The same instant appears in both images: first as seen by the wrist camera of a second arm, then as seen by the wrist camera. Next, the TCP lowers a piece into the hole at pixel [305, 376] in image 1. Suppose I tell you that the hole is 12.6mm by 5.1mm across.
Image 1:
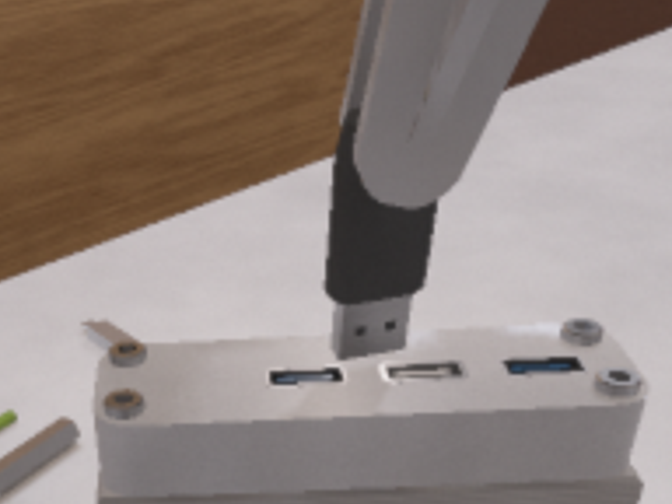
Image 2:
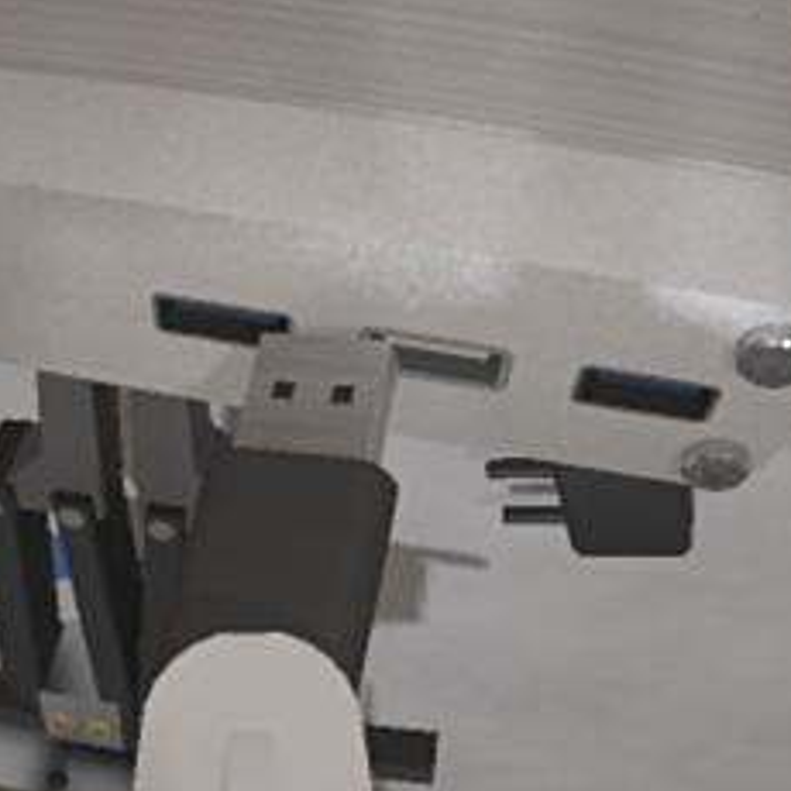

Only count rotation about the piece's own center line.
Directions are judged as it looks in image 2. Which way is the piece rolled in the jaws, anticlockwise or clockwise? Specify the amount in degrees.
anticlockwise, 12°

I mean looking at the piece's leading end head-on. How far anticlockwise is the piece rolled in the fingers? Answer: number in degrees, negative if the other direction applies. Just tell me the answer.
-12

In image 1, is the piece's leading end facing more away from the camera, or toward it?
away

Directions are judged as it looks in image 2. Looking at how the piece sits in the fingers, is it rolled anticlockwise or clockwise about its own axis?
anticlockwise
